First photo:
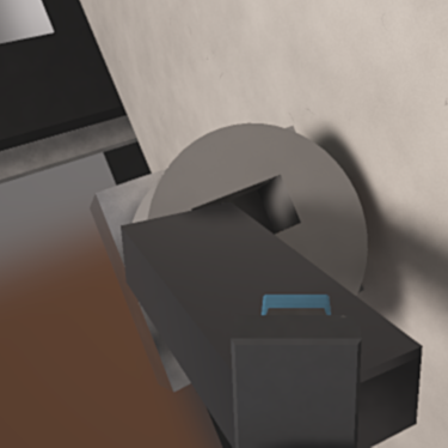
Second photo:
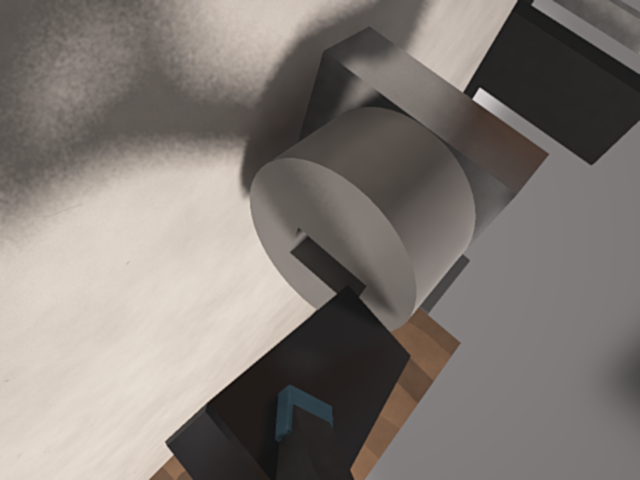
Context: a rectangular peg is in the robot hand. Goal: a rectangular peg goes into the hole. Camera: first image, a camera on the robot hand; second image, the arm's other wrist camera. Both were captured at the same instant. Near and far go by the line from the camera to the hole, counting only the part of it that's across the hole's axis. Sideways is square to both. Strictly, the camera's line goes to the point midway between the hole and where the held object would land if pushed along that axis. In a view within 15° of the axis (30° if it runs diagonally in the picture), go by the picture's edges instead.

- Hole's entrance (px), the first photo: [248, 215]
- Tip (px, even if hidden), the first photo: [178, 239]
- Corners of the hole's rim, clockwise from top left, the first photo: [191, 208], [280, 174], [301, 222], [212, 261]
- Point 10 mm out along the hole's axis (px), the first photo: [257, 211]
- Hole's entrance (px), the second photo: [325, 268]
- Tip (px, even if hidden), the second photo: [363, 332]
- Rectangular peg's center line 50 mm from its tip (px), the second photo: [314, 390]
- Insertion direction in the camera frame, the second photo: [0.63, -0.55, 0.55]
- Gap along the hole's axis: 11.0 mm
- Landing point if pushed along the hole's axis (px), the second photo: [378, 315]
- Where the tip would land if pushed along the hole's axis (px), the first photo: [172, 243]
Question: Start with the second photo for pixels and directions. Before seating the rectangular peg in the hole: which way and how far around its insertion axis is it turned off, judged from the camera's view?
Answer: clockwise 9°
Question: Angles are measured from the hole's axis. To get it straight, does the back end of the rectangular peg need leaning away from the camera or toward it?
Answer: Away from the camera
